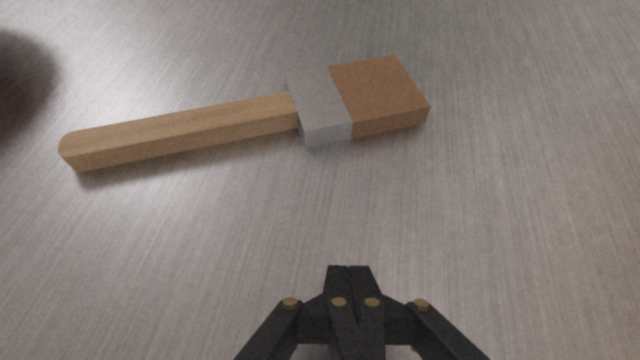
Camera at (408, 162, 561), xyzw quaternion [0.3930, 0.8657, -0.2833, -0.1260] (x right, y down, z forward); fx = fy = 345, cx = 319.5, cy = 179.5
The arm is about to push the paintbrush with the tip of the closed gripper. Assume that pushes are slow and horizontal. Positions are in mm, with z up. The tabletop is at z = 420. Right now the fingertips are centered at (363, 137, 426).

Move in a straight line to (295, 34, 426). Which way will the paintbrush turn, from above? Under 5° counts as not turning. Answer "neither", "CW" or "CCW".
CCW

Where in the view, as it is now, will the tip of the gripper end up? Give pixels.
(284, 84)

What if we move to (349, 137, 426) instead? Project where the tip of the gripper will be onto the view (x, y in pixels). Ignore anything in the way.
(369, 250)

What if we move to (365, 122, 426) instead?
(317, 255)
